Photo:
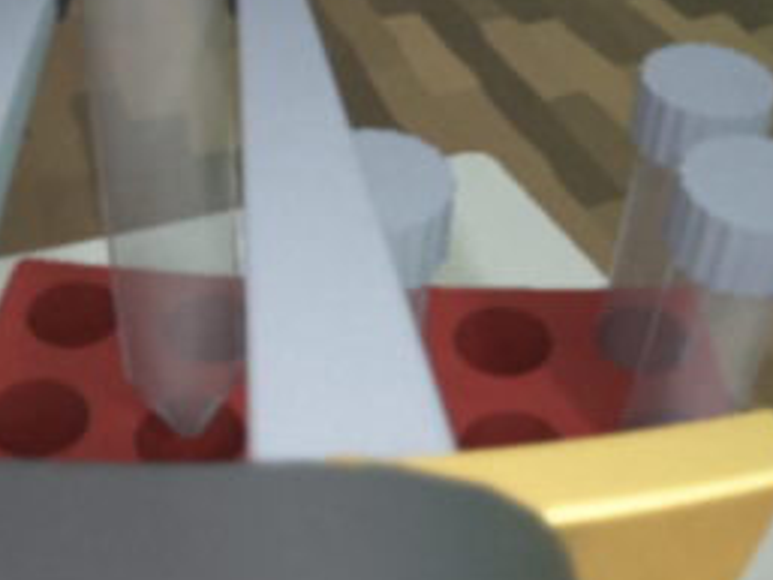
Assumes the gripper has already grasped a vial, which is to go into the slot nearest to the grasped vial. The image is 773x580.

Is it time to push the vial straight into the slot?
Yes. It's lined up and straight, so guide it straight in.
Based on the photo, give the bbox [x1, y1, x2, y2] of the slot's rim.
[134, 395, 246, 479]
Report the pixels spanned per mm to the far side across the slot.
3.8
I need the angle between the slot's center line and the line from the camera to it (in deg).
39°
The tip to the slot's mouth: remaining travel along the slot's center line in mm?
3 mm
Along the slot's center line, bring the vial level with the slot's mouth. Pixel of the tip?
(190, 436)
